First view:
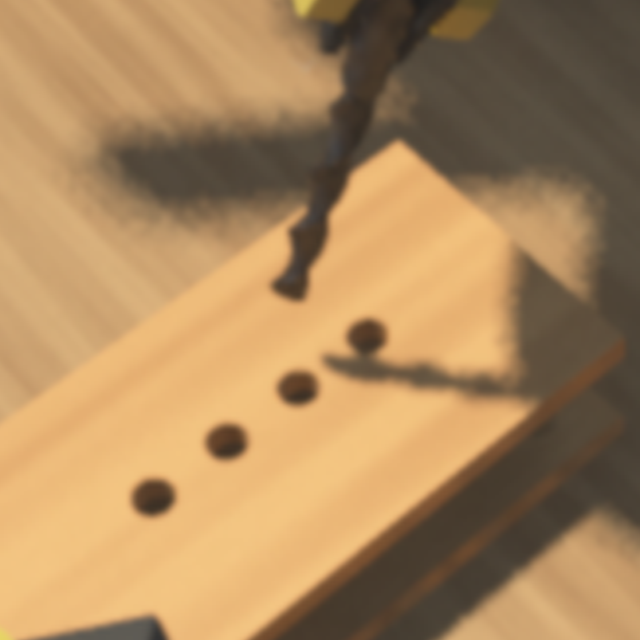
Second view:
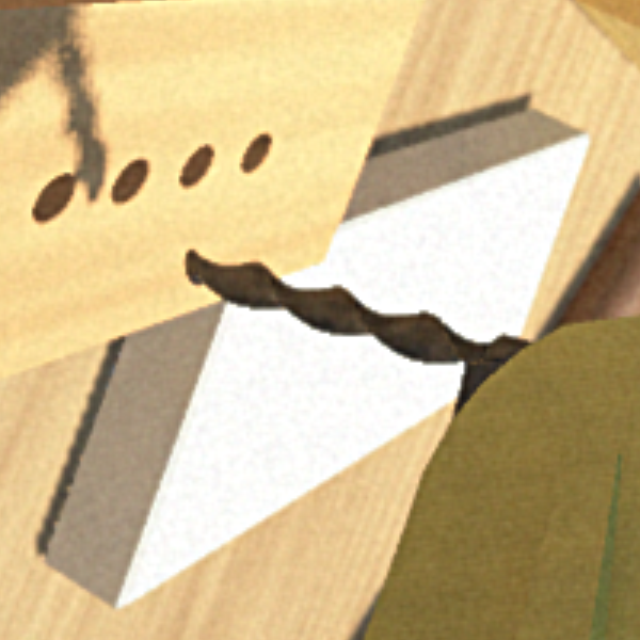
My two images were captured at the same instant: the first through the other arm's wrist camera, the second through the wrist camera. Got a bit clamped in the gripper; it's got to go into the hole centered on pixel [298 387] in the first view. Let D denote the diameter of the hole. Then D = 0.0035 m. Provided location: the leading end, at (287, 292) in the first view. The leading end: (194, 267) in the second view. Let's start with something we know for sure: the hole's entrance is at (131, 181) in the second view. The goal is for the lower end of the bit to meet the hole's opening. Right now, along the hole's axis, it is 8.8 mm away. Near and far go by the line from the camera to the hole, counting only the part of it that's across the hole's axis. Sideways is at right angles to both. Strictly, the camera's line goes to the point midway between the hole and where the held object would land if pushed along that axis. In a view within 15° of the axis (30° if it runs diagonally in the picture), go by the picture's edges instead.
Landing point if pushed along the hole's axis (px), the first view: (301, 355)
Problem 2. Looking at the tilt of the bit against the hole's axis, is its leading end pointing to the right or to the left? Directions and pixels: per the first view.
Left
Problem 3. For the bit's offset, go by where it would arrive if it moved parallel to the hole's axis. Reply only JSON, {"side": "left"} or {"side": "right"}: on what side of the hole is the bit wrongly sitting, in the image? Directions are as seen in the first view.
{"side": "right"}
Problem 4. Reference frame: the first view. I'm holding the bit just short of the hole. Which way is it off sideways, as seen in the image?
Right.
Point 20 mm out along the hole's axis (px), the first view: (264, 234)
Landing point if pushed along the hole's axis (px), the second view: (99, 215)
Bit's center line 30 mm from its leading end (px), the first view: (372, 50)
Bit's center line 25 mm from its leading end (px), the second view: (473, 352)
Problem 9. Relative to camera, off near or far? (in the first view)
Far
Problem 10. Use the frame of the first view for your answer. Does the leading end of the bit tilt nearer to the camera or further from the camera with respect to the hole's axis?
Further
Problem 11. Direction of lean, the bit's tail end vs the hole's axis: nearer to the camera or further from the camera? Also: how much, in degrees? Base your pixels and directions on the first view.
Nearer, 7 degrees
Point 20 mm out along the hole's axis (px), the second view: (351, 299)
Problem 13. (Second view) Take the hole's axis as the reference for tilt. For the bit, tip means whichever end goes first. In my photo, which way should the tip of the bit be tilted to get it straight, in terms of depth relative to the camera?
Toward the camera
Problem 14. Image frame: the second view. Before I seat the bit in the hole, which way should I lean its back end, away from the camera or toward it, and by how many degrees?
Away from the camera, by 16 degrees.
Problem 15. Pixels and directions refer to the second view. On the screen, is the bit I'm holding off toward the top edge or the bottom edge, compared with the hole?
bottom
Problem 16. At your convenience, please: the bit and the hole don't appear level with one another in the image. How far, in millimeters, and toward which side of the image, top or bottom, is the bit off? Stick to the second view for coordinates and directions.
Toward the bottom, 2.8 mm
